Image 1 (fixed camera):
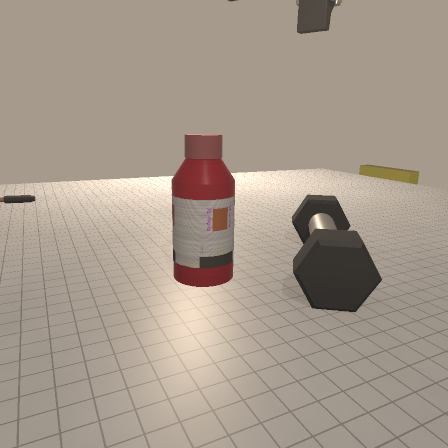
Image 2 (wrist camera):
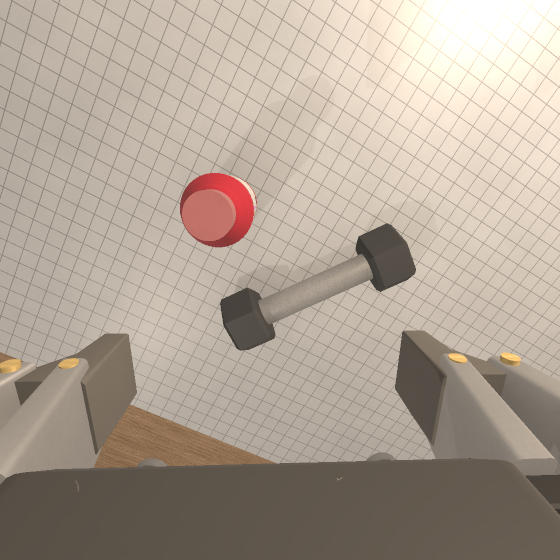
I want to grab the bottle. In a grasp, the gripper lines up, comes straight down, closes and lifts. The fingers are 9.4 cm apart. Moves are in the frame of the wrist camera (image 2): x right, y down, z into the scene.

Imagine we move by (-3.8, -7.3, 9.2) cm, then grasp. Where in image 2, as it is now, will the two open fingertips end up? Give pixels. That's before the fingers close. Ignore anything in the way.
(141, 212) and (286, 212)

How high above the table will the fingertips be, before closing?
7.9 cm

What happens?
It's held firmly, and lifts cleanly.

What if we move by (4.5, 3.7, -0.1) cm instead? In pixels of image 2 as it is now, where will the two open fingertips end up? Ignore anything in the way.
(262, 472) and (525, 465)

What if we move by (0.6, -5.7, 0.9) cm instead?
(160, 207) and (405, 208)

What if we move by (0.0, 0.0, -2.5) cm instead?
(89, 390) and (432, 384)

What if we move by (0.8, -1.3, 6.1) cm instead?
(199, 310) and (370, 309)

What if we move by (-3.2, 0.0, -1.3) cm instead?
(9, 376) and (314, 371)

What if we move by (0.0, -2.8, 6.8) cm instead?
(189, 283) and (353, 282)

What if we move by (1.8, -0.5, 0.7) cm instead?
(189, 347) and (437, 344)
